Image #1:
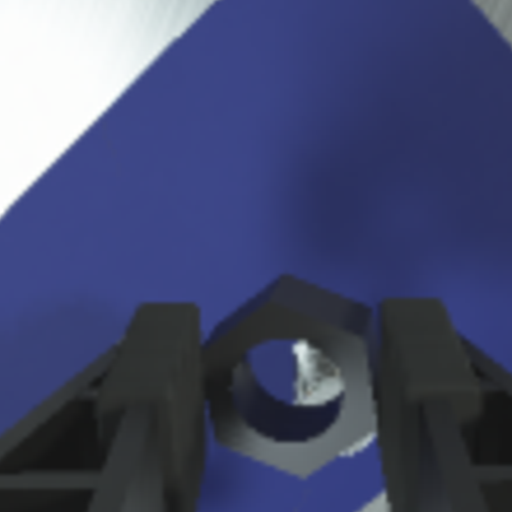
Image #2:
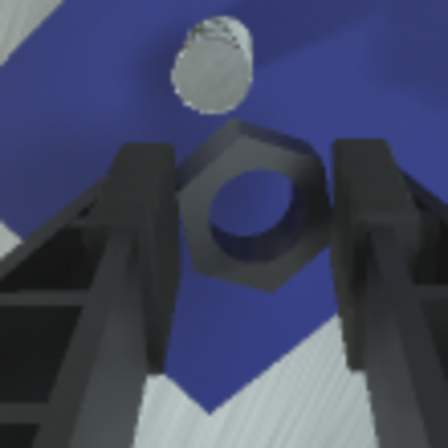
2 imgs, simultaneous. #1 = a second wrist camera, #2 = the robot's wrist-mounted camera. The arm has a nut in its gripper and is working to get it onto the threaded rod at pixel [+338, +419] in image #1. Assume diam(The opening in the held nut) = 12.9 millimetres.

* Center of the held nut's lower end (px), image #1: [301, 358]
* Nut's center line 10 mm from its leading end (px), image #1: [287, 391]
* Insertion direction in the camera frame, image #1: [0.01, -0.43, 0.90]
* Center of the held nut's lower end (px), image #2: [246, 192]
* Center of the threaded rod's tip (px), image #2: [212, 76]
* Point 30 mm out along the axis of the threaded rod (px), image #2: [198, 126]
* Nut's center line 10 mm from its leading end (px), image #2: [258, 216]
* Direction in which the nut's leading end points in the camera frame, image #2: [-0.15, -0.36, 0.92]
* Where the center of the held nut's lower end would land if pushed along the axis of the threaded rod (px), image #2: [247, 167]
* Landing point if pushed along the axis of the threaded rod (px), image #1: [300, 323]
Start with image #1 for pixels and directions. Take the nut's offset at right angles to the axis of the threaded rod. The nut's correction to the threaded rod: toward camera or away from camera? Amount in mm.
Away from camera, 14.4 mm.
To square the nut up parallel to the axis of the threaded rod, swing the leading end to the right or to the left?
Left
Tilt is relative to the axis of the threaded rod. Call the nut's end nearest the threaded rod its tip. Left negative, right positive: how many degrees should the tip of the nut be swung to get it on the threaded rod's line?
-9°
